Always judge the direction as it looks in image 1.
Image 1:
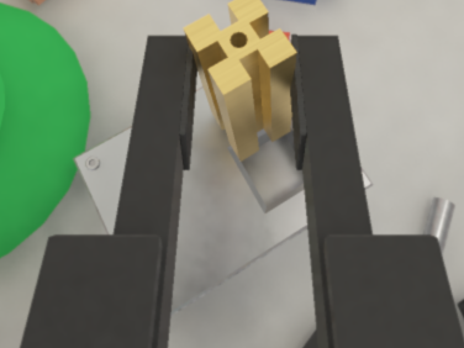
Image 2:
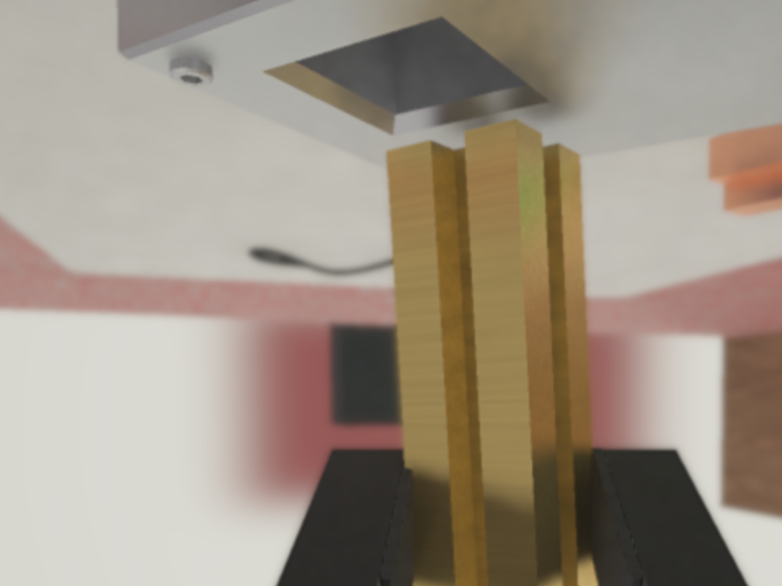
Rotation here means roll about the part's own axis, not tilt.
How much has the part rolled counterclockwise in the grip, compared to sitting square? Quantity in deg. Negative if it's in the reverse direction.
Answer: 30.6
